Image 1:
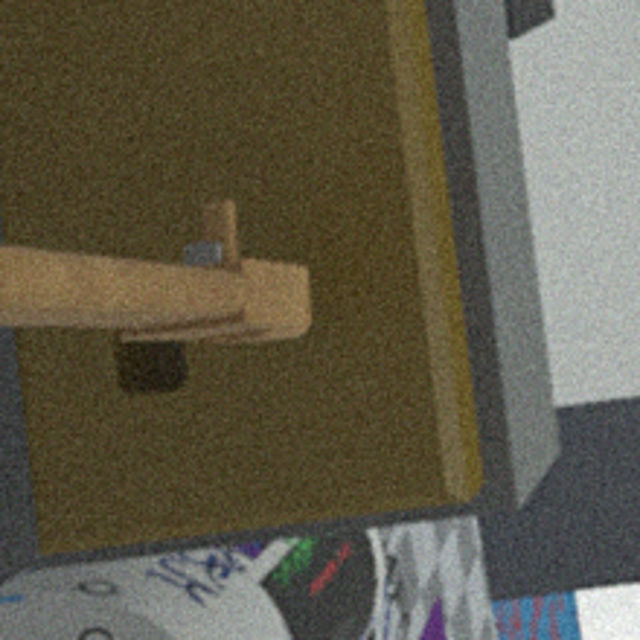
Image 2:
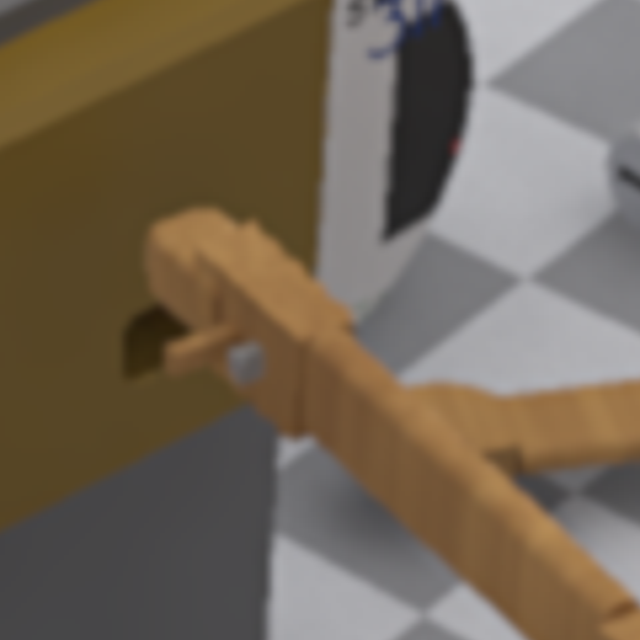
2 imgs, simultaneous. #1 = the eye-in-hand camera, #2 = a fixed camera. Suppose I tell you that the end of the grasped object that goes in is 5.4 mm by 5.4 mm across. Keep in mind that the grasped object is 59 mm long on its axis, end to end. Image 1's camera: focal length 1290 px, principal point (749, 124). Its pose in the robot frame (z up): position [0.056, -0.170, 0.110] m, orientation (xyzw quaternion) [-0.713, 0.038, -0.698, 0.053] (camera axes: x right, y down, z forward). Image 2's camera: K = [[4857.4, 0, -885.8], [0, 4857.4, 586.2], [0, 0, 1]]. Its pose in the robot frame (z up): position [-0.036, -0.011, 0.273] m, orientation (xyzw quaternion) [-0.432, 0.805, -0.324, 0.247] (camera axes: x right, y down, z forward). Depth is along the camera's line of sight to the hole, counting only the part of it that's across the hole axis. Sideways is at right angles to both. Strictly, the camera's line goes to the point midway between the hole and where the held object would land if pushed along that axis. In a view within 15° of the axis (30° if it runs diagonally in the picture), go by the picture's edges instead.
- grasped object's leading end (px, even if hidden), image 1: (277, 304)
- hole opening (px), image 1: (148, 356)
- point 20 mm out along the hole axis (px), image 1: (1, 404)
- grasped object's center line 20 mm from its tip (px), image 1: (161, 297)
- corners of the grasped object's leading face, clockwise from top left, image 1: (247, 280), (302, 273), (306, 328), (250, 335)
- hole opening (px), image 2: (158, 338)
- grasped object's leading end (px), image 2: (176, 243)
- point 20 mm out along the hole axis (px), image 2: (357, 491)
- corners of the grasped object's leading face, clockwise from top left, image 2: (148, 227), (205, 206), (204, 259), (147, 280)
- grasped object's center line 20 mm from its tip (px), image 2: (350, 405)
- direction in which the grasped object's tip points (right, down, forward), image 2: [-0.38, -0.56, 0.74]
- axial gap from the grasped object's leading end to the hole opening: 5.3 mm
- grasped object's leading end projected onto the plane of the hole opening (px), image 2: (124, 204)
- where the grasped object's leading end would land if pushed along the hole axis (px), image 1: (301, 296)
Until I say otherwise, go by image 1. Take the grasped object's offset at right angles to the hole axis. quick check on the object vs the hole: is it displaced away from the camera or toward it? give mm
toward the camera, 13.5 mm
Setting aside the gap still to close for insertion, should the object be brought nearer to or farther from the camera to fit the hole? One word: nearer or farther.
farther
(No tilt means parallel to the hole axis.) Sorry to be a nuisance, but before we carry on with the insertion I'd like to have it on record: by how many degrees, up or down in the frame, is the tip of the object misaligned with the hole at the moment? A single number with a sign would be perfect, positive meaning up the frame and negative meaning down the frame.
-7°
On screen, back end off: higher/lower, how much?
Higher, 7°
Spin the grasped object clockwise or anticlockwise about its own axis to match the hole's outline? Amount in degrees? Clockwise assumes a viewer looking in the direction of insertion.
0°
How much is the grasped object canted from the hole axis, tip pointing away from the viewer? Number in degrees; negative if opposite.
4
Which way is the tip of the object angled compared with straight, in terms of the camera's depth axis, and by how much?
Away from the camera, 4°
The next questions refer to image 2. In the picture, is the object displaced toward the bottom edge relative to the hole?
No
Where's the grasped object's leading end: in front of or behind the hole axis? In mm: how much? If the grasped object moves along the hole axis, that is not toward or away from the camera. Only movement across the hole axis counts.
12.3 mm in front
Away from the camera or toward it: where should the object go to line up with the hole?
Away from it
